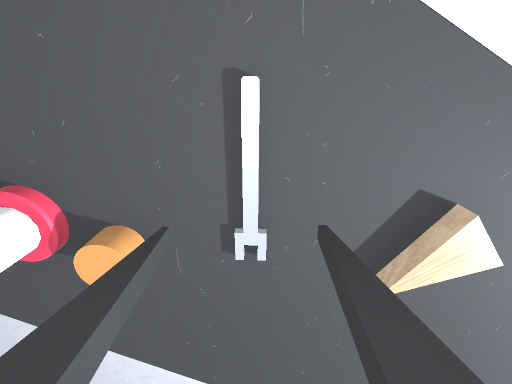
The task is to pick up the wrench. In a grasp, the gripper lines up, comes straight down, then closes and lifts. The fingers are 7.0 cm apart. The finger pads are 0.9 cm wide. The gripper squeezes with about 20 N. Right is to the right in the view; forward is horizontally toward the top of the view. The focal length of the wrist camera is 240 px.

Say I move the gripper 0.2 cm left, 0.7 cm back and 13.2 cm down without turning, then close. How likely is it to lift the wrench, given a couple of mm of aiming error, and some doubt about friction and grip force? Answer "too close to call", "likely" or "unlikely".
too close to call

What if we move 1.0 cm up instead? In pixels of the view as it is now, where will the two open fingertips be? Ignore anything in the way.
[163, 245] and [322, 244]

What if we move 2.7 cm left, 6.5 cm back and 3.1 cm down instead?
[162, 286] and [260, 286]
